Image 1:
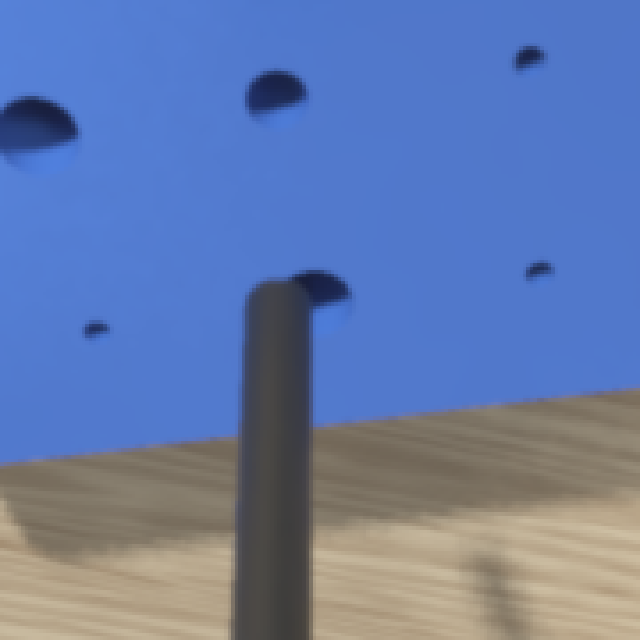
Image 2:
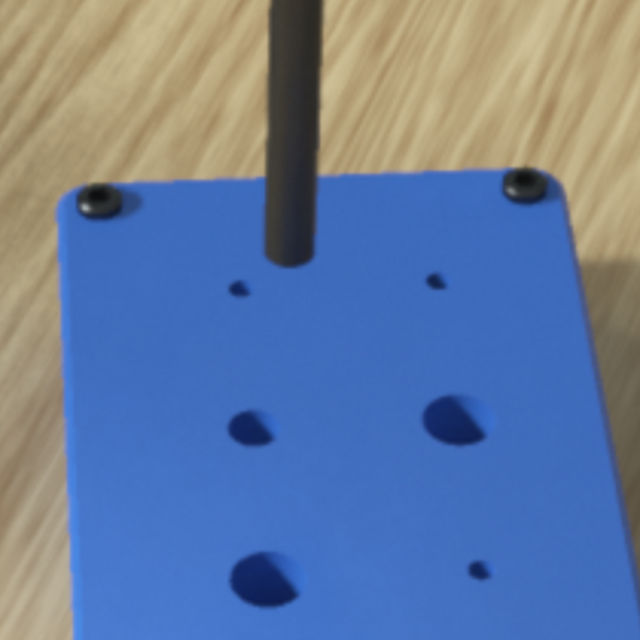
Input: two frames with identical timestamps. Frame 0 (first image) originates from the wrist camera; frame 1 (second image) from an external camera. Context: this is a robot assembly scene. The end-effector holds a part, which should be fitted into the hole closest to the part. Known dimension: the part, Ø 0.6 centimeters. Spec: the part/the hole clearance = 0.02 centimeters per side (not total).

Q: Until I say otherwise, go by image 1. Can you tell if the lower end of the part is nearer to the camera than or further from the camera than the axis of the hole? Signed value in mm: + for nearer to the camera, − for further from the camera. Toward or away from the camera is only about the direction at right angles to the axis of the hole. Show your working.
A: Image 1: tip at [278, 306], hole at [277, 100]
Image 2: tip at [289, 250], hole at [253, 428]
Let g be the gap along the axis, d the offset away from image 1's camera, and s the offset to the right in image 1
s ≈ 0.7 mm
In image 1 it looks 17.2 mm out along the axis: 0.49 g + 0.87 d = 17.2
In image 2 it looks 20.4 mm out along the axis: 0.71 g - 0.08 d + 0.7 s = 20.4
Solving: g = 28.5 mm, d = 3.7 mm
Answer: -3.7
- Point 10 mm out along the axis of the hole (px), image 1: [275, 154]
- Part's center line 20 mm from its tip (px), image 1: [275, 459]
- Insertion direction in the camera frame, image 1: [0.03, -0.75, 0.67]
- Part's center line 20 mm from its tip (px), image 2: [293, 116]
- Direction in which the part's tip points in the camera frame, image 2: [-0.03, 0.73, 0.69]
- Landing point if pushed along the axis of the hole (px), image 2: [286, 427]
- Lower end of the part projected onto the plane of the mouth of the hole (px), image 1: [282, 135]
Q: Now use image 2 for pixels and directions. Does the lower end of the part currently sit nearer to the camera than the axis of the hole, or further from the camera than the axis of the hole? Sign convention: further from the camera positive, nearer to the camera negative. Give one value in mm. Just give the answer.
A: 0.2
